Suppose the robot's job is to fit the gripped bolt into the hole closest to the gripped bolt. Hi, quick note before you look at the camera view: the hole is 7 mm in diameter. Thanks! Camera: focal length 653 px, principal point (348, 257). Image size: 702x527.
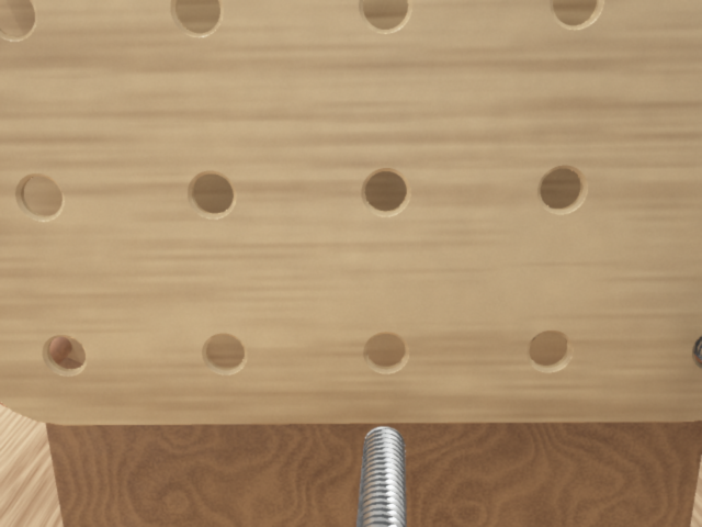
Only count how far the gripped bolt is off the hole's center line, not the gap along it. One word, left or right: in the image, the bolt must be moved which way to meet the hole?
right
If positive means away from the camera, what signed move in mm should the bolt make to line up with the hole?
-2.4 mm
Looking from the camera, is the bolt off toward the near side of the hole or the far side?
Far side
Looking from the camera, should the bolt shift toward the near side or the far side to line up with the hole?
Near side
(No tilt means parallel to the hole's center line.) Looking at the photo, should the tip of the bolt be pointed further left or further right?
It should be pointed further left.
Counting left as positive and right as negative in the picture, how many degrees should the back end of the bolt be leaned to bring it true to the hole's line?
-3.0°
